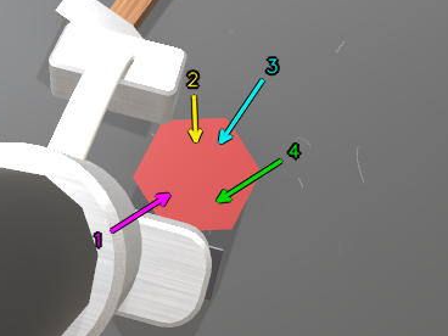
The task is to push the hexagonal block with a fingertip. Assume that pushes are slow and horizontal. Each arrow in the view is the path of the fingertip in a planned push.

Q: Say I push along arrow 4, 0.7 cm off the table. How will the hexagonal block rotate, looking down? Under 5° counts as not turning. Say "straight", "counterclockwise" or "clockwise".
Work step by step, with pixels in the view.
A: The push goes from (280, 161) to (218, 200).
In the view, it goes mostly left.
The center of mass is at (197, 175).
The push's line passes below the center of mass.
Pushing left, below the center of mass, turns it clockwise.
Answer: clockwise
